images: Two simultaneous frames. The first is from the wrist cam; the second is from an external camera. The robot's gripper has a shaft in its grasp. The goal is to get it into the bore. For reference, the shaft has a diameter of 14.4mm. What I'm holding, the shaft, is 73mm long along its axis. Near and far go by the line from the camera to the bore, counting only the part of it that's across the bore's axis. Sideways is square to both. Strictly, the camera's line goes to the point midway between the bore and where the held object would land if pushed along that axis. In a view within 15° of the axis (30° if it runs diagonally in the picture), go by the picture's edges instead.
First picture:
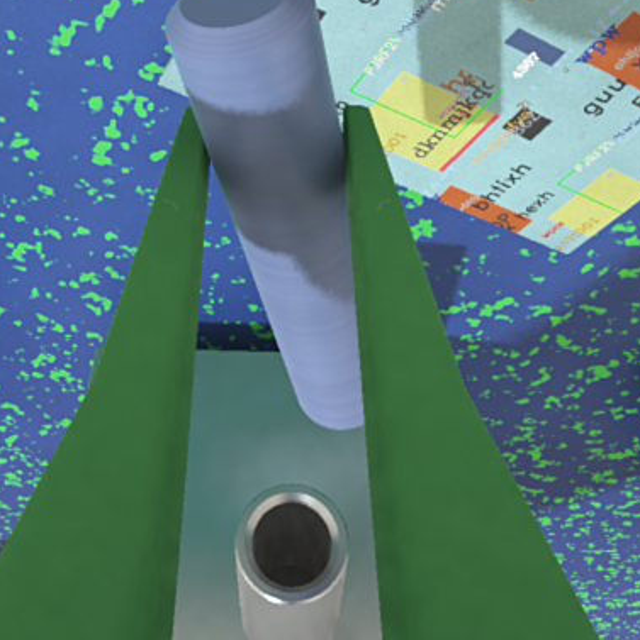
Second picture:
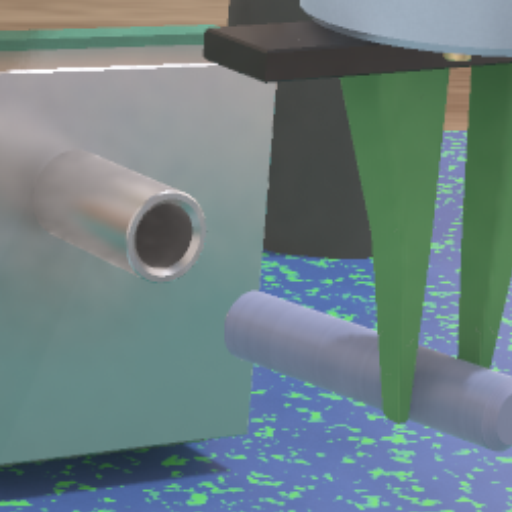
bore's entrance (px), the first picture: [291, 540]
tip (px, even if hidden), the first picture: [345, 390]
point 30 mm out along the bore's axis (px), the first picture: [294, 469]
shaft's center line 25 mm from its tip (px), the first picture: [318, 296]
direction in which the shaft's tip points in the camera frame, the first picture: [0.20, 0.71, 0.67]
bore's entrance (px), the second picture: [167, 237]
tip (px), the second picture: [242, 322]
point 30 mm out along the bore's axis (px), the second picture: [241, 271]
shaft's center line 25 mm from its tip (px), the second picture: [329, 352]
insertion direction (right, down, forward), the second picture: [-0.53, -0.19, 0.82]
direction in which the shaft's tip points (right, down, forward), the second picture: [-0.69, -0.18, 0.70]
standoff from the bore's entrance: 42.5 mm
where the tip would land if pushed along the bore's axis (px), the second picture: [135, 270]
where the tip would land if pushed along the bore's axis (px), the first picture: [332, 502]

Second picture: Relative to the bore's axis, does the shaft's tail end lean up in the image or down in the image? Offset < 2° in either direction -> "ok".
up

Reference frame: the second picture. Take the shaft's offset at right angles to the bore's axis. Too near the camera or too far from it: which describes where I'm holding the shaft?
Too near the camera.

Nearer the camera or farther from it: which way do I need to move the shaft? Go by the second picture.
Farther from it.

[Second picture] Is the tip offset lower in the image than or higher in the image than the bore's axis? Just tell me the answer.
lower

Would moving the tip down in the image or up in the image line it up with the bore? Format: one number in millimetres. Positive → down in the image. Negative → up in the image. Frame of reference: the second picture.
-9.5

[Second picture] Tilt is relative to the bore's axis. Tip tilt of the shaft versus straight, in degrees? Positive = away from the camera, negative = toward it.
-10°

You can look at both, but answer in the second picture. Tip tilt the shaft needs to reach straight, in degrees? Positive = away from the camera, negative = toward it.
+10°
